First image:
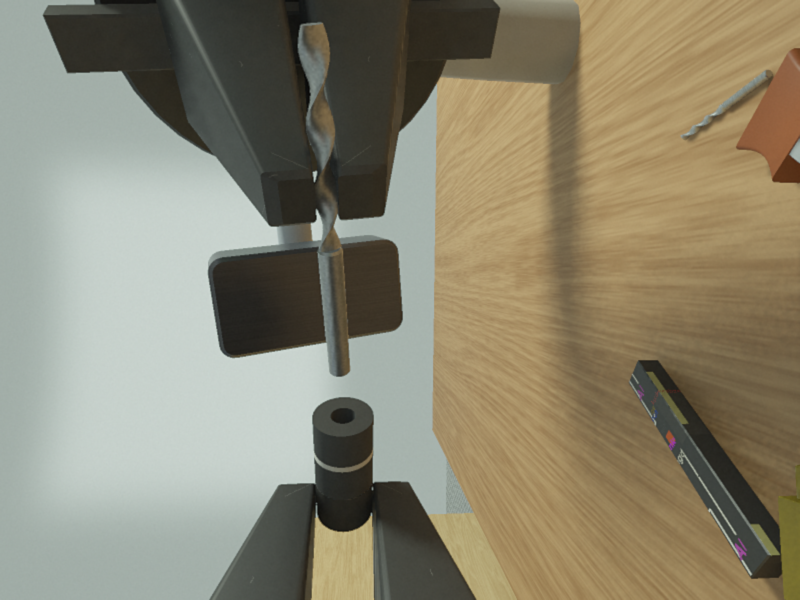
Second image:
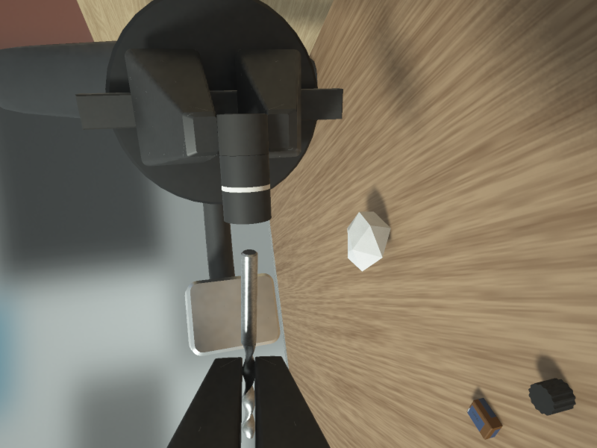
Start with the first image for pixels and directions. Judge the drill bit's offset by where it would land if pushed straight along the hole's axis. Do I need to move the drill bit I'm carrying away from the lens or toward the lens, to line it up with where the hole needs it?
I need to move it toward the lens.

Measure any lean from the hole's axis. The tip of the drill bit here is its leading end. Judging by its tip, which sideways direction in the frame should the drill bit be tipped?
Left

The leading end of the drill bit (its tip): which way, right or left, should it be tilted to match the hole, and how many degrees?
Left, 3°

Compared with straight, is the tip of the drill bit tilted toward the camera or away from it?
The tip is tilted 7° away from the camera.

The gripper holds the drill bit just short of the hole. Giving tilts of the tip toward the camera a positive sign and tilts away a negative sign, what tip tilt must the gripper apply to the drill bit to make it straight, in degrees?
+7°

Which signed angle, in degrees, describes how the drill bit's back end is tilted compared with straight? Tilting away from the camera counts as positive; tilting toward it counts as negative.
-7°
